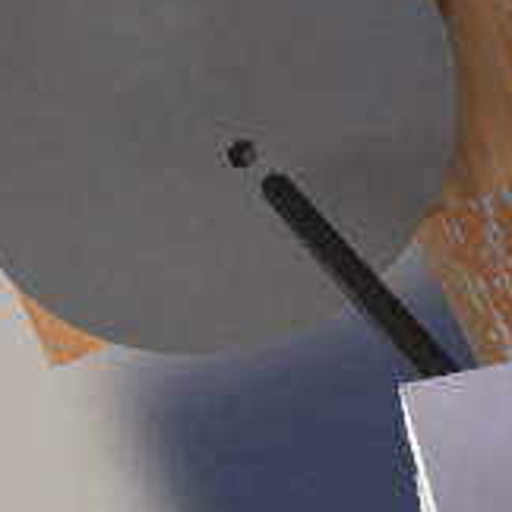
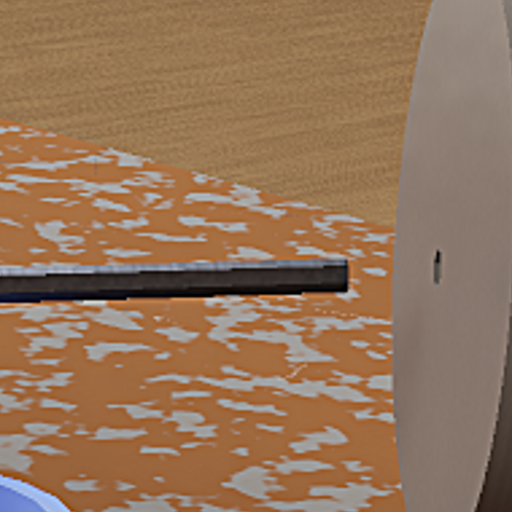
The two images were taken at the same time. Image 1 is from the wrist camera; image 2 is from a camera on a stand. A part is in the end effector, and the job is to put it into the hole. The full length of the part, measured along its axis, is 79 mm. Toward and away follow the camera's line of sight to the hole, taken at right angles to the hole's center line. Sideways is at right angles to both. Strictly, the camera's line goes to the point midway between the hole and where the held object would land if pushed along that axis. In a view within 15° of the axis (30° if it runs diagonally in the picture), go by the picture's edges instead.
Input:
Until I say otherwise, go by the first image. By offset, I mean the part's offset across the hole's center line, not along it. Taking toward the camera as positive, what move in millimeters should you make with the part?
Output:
2 mm
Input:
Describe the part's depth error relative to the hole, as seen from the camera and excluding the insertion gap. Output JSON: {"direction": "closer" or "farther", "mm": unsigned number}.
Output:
{"direction": "farther", "mm": 2}
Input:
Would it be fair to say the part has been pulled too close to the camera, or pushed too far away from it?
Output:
pushed
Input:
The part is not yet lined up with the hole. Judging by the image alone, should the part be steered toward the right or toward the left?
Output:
Toward the left
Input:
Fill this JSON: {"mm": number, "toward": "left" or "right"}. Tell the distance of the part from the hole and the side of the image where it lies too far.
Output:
{"mm": 1, "toward": "right"}
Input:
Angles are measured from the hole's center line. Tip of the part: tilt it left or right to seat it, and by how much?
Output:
Right by 5.0°
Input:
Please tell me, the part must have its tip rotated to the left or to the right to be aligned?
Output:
To the right.
